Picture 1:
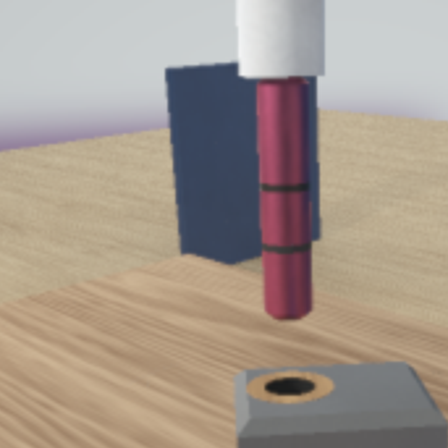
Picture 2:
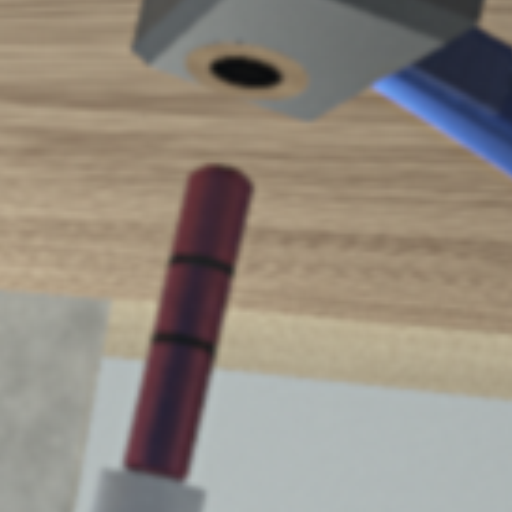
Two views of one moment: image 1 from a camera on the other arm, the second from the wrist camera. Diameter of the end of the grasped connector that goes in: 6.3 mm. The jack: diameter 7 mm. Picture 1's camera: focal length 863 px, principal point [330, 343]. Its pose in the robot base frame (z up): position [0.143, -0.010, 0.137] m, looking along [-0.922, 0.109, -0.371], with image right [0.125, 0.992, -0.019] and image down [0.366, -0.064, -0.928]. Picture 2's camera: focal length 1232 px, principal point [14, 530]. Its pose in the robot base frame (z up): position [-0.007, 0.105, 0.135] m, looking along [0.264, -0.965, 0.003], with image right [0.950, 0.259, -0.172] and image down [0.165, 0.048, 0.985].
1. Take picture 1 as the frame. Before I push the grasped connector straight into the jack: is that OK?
Yes. It's lined up and straight, so push it straight in.
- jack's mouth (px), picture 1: [290, 386]
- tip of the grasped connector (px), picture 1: [288, 316]
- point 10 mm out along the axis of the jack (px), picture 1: [288, 315]
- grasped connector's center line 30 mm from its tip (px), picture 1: [282, 75]
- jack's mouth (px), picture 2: [246, 72]
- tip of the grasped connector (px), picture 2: [223, 172]
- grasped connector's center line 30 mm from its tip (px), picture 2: [152, 481]
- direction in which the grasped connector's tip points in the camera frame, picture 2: [0.22, -0.97, 0.03]
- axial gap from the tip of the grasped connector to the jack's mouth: 9.8 mm
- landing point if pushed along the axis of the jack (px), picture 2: [246, 72]
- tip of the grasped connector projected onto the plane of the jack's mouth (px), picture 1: [290, 386]
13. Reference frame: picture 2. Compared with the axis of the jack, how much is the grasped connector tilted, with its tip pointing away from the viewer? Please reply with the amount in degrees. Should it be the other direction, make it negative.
0
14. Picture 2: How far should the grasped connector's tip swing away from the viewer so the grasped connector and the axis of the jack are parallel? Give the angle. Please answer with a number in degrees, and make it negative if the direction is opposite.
0
